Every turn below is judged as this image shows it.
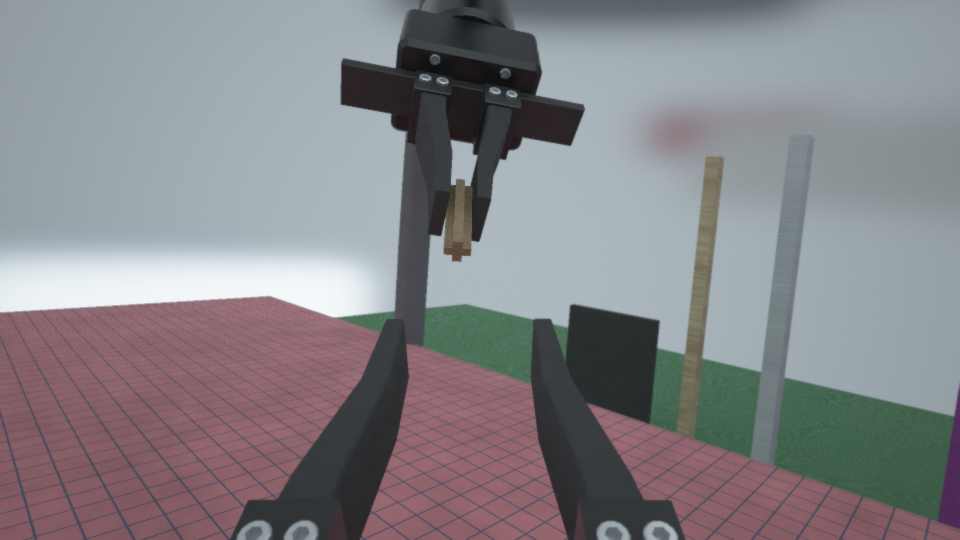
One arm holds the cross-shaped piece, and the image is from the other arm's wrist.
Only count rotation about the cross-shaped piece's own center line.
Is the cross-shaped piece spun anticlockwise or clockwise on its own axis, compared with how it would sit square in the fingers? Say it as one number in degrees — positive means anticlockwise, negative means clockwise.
7
